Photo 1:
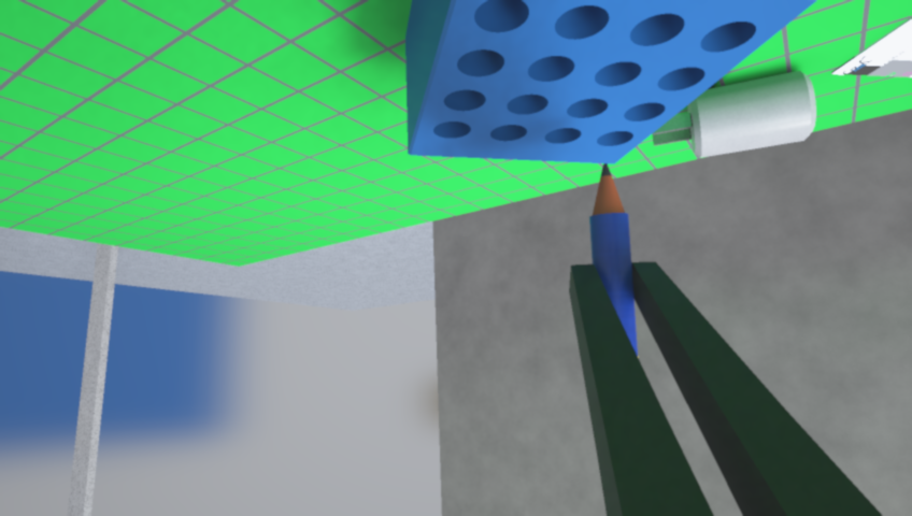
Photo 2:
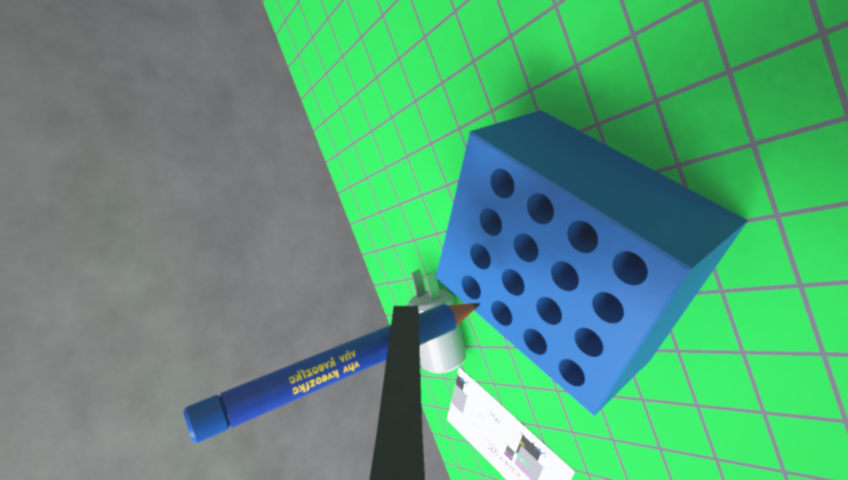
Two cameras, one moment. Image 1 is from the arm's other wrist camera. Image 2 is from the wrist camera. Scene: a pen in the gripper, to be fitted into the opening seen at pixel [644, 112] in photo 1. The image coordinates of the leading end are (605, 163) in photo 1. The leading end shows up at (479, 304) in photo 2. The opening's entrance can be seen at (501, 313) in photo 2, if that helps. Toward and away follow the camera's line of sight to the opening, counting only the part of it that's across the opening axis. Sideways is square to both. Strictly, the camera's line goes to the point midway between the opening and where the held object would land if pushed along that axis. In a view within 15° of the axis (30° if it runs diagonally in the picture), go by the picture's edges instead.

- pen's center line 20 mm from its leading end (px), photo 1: (609, 236)
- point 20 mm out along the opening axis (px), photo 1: (652, 179)
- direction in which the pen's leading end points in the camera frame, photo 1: [-0.05, -1.00, 0.06]
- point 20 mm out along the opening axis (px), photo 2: (467, 335)
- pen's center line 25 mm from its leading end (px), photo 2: (422, 327)
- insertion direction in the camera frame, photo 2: [0.74, -0.33, 0.59]
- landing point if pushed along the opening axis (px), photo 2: (505, 288)
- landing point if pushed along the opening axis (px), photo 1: (599, 113)

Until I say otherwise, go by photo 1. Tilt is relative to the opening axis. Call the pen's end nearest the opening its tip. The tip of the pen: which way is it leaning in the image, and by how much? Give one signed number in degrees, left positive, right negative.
-3°

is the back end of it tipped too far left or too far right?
left

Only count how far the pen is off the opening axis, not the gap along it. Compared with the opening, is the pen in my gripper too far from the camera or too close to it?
It's too close to the camera.

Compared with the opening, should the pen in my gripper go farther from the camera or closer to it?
It should go farther from the camera.

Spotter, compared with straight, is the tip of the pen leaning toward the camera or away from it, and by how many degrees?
Toward the camera, 9°

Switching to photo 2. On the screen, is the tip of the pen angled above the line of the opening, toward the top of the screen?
No

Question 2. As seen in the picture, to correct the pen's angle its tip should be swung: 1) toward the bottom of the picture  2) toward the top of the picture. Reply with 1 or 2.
2

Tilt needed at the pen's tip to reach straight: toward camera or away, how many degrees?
Away, 6°

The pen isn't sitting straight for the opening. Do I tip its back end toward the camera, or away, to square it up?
Toward
